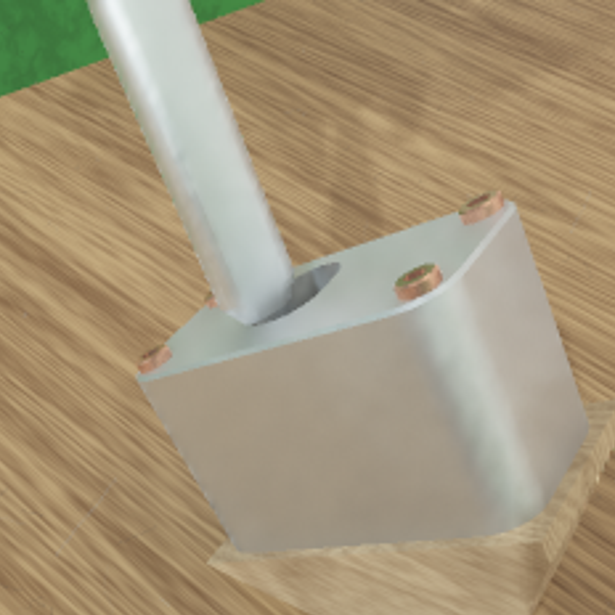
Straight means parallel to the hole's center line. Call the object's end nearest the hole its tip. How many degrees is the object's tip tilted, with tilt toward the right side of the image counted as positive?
-3.7°
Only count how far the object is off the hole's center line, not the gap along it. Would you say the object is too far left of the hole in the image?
Yes
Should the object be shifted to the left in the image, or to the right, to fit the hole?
It should be shifted to the right.
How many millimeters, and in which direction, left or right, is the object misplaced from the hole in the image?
6 mm, left
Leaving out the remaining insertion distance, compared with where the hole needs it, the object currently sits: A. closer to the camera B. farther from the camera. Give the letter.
A
